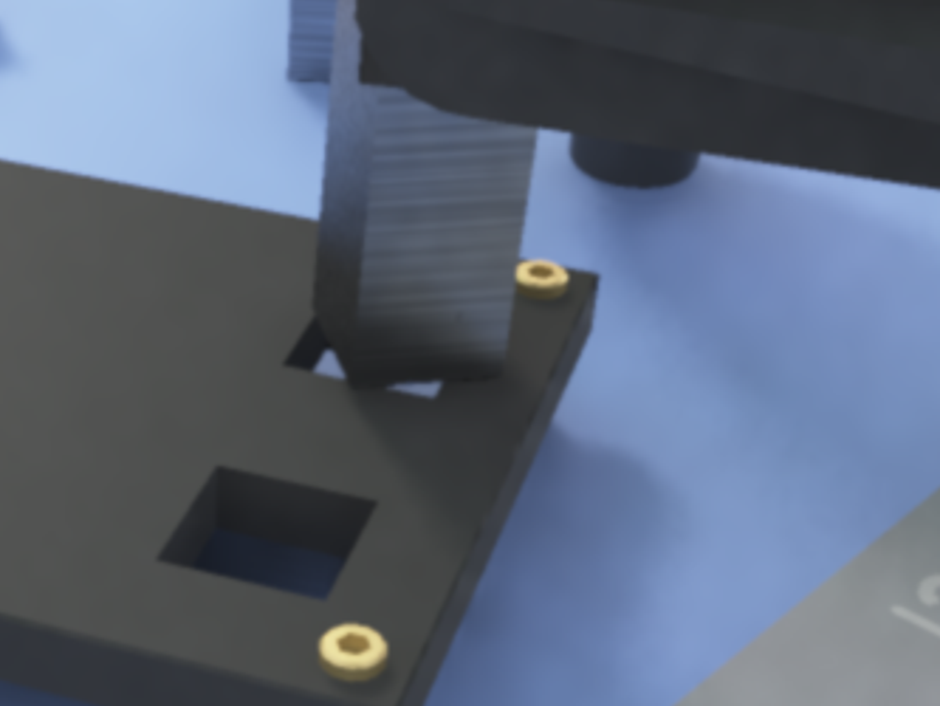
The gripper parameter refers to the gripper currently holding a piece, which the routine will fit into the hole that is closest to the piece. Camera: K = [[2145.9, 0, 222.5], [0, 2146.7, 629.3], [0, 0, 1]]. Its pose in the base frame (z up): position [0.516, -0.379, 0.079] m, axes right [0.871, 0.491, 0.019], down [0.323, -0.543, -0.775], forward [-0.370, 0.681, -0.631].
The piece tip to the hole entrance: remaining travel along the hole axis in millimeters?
0 mm
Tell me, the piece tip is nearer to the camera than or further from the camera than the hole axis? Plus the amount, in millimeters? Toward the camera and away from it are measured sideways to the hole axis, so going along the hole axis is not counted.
Nearer, 1 mm
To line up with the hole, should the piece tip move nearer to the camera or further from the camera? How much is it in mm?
Further, 1 mm
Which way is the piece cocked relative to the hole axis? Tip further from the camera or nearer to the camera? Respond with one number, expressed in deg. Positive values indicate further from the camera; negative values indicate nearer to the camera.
-1
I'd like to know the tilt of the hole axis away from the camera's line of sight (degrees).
59°
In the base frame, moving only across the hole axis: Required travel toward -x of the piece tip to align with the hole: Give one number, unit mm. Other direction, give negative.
+3
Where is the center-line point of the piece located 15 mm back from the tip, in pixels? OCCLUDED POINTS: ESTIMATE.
(419, 214)
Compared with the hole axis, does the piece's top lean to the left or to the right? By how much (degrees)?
Right, 1°
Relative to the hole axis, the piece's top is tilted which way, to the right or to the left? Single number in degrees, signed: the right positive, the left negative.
+1
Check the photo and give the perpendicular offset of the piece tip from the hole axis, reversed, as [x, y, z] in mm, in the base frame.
[-2.7, 0.0, 0.0]
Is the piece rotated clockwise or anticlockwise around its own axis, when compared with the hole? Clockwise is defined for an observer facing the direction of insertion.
Anticlockwise
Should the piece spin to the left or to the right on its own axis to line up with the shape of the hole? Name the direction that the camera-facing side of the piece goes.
Left
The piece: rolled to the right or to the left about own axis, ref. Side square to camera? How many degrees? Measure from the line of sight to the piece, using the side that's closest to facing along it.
Right, 19°
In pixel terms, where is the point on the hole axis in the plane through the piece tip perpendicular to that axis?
(380, 338)
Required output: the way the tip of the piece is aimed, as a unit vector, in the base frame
[-0.02, -0.02, -1.00]
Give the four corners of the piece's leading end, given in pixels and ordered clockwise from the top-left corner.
(318, 315), (451, 306), (493, 378), (354, 389)
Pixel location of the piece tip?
(404, 346)
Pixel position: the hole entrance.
(380, 342)
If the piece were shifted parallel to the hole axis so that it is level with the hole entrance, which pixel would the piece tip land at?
(404, 349)
